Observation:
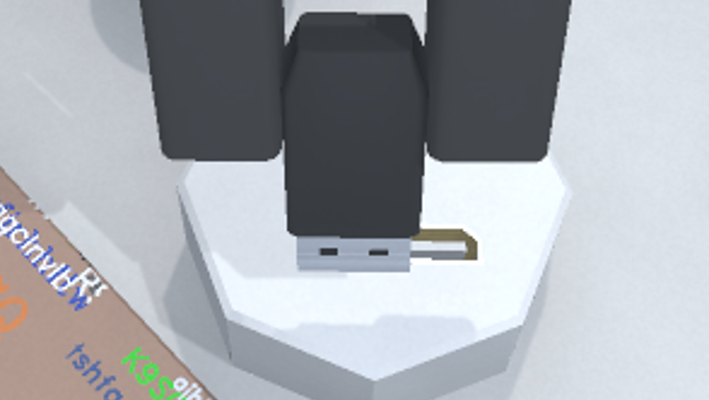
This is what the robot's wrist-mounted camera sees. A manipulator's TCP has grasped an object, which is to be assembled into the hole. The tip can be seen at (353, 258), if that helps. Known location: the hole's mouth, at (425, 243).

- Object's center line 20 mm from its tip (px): (354, 153)
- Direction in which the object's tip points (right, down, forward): [0.00, 0.70, 0.71]
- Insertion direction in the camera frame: [-0.03, 0.52, 0.85]
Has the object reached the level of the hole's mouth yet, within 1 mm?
No
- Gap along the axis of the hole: 0.012 m
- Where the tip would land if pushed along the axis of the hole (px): (351, 295)
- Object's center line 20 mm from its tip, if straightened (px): (358, 186)
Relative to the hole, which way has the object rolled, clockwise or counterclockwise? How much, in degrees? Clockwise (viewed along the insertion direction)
0 deg
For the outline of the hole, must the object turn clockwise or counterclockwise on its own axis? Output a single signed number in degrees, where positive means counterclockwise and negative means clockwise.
0
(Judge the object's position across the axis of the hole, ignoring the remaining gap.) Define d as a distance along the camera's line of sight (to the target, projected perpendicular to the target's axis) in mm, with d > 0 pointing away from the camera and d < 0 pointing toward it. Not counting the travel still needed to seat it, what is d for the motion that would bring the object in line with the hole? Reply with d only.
9
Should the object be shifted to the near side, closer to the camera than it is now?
No
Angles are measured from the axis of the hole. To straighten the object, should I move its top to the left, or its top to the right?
Top to the right
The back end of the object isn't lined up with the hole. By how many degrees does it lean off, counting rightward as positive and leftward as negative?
-3°
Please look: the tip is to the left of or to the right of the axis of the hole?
Left
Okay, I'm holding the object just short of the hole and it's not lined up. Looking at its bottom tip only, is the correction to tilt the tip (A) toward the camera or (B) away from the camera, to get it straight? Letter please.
B
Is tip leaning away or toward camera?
toward
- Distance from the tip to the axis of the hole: 0.013 m
